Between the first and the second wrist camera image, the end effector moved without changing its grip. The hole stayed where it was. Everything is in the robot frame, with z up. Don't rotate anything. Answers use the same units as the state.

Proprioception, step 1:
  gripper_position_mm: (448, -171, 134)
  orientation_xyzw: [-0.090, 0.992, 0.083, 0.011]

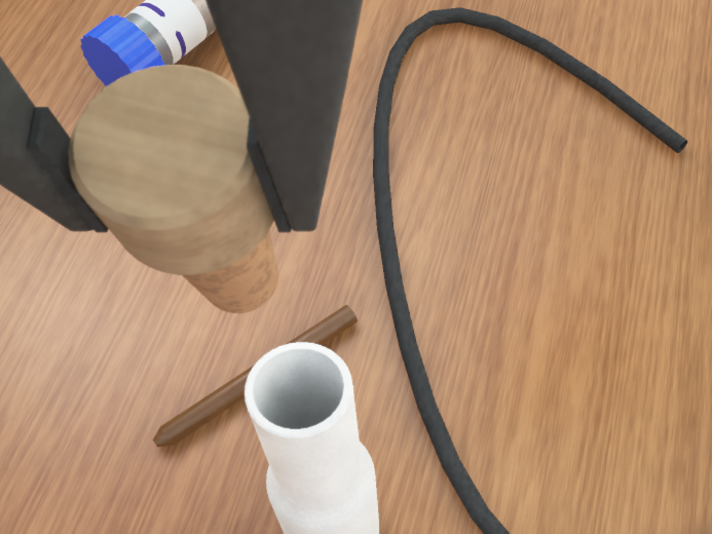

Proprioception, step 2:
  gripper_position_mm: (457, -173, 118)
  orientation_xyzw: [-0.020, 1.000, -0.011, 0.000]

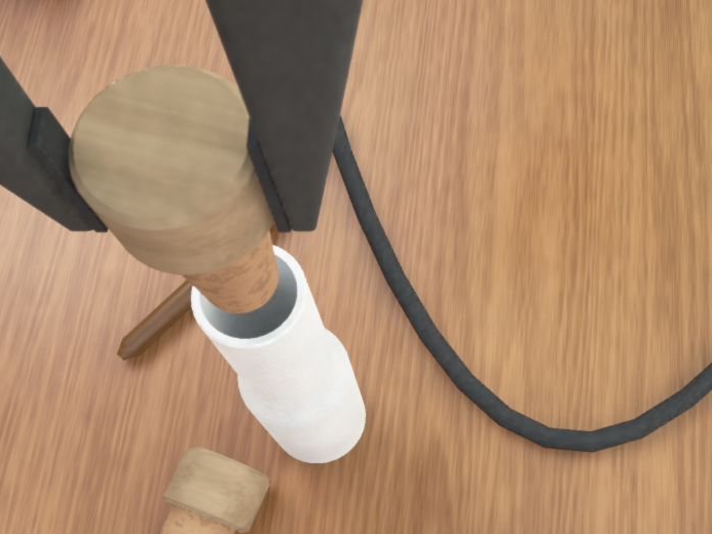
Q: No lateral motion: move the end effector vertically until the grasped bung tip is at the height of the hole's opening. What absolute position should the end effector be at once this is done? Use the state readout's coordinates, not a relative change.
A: (457, -173, 112)

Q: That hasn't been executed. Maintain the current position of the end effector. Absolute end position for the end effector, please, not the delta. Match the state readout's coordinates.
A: (457, -173, 118)

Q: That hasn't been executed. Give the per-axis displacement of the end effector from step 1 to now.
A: (9, -2, -16)
